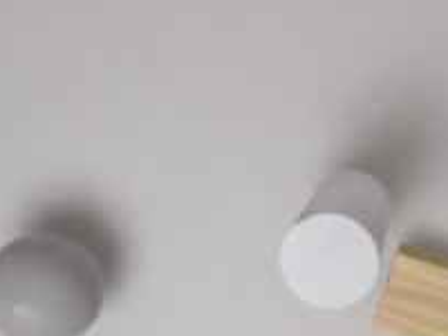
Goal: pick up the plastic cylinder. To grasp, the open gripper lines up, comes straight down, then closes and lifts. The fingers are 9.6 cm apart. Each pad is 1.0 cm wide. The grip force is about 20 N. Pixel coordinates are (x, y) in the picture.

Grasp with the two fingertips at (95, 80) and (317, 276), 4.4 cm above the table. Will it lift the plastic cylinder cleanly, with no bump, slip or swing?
No
